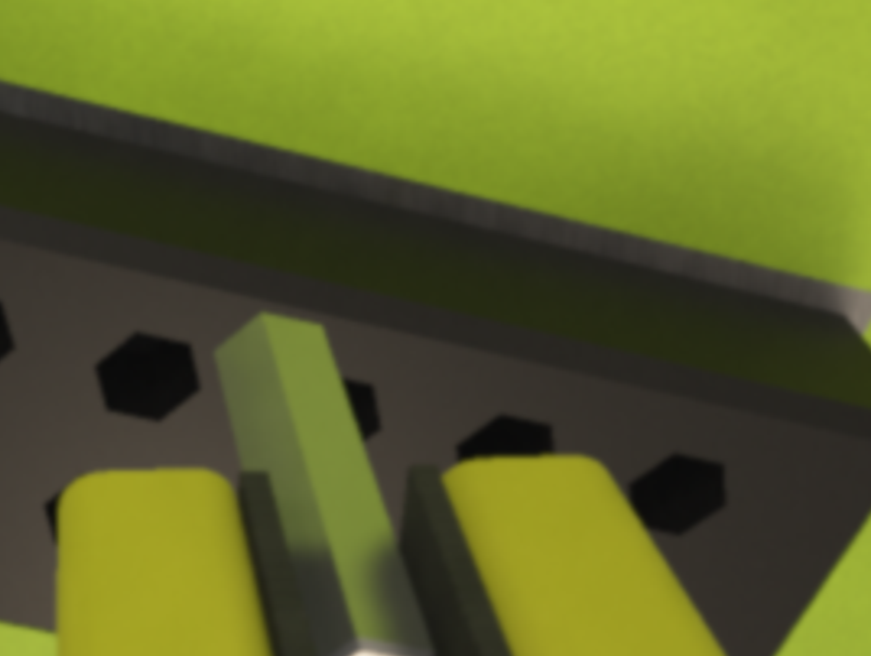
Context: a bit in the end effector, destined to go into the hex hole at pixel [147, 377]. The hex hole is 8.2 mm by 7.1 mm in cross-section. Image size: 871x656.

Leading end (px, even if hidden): (272, 359)
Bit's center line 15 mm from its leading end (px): (314, 504)
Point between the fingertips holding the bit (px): (324, 595)
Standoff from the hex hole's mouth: 14.4 mm
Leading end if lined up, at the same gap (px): (169, 496)
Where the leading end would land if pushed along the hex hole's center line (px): (239, 248)
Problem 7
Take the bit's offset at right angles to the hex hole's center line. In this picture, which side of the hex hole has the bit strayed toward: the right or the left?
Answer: It has strayed toward the right.
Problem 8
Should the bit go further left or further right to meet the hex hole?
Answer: left
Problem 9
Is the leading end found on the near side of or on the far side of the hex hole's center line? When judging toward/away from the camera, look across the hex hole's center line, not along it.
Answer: Near side
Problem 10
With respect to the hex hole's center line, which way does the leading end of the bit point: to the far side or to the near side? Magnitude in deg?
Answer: 0.0°
